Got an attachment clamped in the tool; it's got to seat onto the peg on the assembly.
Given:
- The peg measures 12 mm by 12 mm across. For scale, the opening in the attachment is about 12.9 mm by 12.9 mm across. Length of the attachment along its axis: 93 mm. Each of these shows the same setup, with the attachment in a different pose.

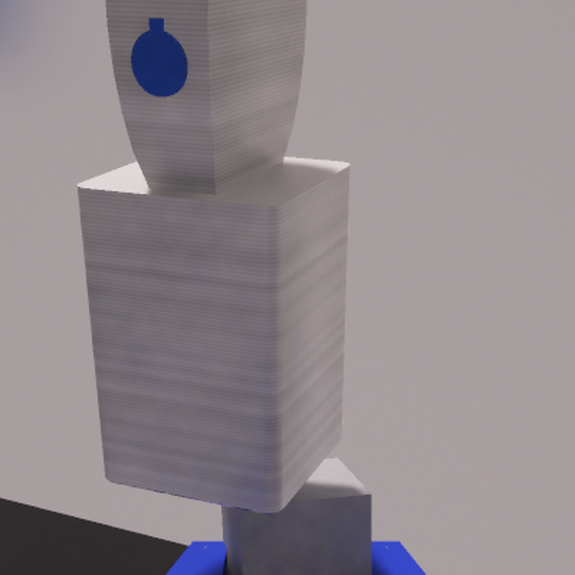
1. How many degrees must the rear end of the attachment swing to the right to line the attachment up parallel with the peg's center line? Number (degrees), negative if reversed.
-1
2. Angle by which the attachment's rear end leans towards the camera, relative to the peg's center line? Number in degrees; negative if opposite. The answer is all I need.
10
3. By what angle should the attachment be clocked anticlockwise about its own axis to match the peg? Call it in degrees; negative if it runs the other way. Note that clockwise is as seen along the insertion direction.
34

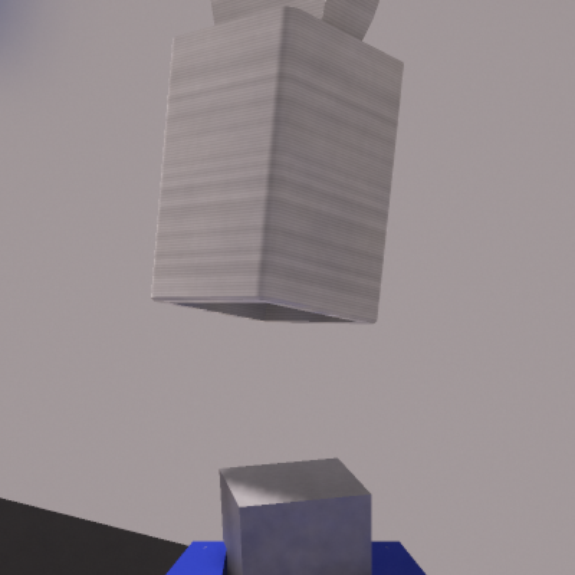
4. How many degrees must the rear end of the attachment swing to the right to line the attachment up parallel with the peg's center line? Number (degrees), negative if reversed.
-8
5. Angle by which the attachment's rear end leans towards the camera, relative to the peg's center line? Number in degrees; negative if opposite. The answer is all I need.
-14
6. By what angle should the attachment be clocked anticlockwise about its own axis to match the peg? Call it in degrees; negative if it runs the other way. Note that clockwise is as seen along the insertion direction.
-33

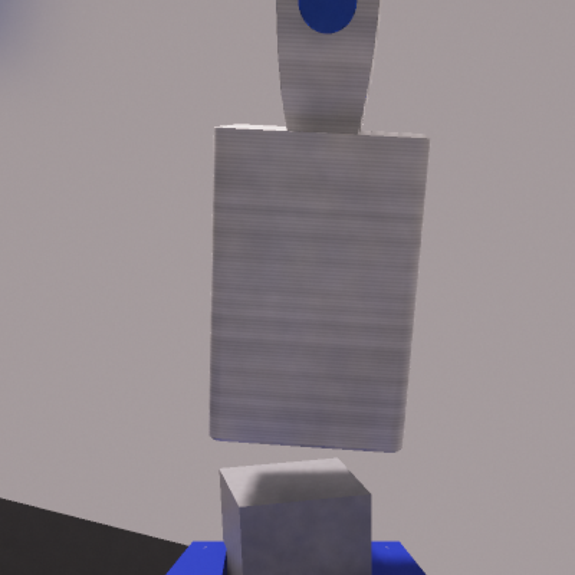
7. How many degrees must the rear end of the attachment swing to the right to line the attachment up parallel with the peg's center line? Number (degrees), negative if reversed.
-4
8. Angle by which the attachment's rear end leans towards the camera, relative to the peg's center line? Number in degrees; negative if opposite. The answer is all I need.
2
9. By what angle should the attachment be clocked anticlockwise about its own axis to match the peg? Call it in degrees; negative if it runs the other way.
17

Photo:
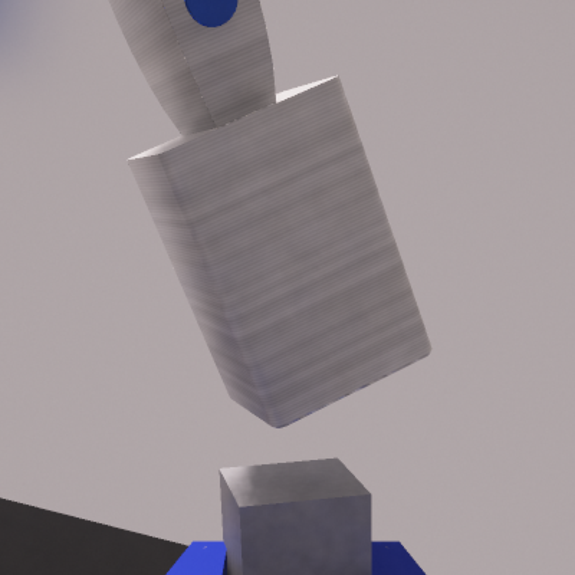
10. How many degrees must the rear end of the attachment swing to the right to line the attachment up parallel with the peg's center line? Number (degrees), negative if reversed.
20
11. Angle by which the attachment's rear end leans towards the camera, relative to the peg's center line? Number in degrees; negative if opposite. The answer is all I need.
5
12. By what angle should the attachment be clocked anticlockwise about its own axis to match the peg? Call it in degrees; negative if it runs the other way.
-6

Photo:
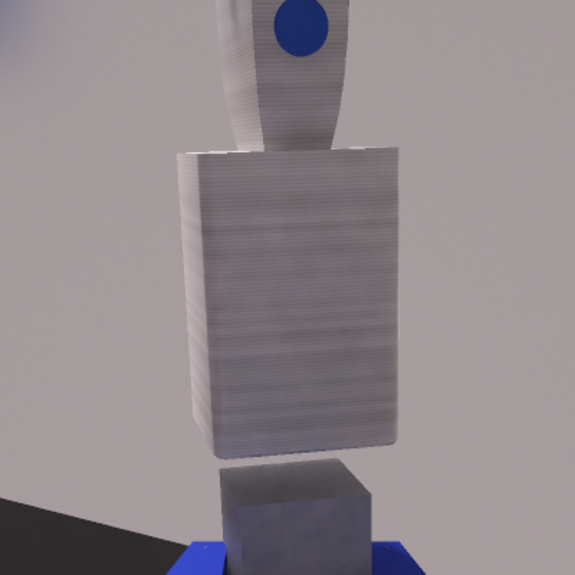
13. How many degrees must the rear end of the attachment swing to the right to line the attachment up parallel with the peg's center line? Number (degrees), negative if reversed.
0
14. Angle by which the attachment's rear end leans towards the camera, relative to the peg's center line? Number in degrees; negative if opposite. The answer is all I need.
0
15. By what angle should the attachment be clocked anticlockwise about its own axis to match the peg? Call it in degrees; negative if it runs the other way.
0

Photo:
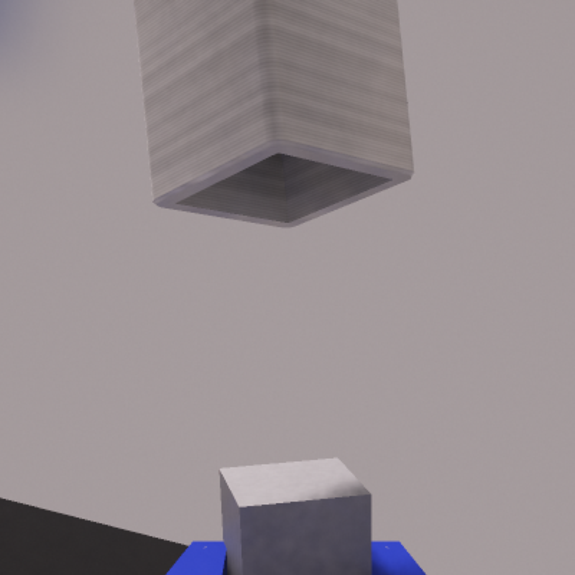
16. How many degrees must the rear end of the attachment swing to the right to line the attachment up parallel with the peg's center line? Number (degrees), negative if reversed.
4
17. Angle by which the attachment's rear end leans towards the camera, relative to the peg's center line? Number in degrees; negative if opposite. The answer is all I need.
-20
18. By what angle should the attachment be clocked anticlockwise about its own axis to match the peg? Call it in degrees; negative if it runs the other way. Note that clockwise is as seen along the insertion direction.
-32

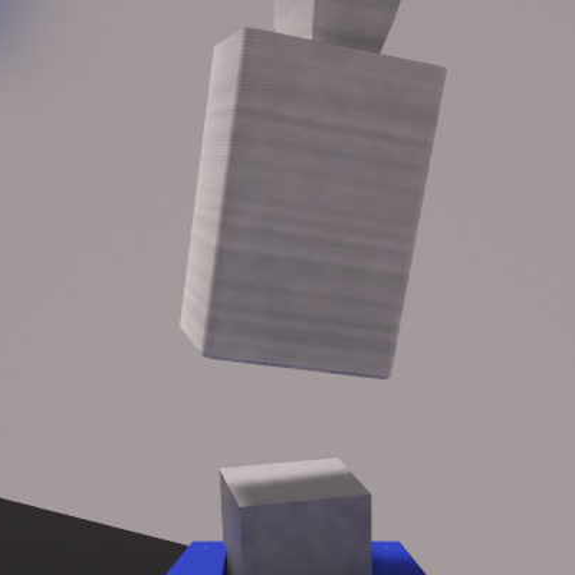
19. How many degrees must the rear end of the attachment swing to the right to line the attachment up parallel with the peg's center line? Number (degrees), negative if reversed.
-11
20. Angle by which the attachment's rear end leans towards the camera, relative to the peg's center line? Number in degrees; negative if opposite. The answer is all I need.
-3
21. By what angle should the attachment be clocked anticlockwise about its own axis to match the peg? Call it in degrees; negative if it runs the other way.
0

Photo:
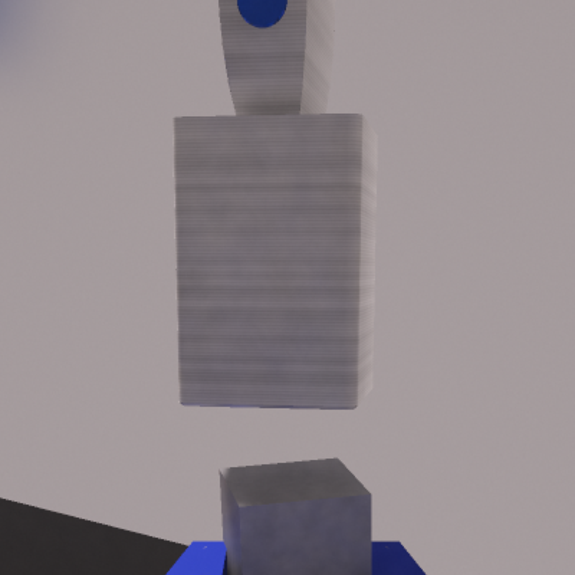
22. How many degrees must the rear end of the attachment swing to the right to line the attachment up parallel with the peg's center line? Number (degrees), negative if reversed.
-2
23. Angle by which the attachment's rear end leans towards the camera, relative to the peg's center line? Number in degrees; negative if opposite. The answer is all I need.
-6
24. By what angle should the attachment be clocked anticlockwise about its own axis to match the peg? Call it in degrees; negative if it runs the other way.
22
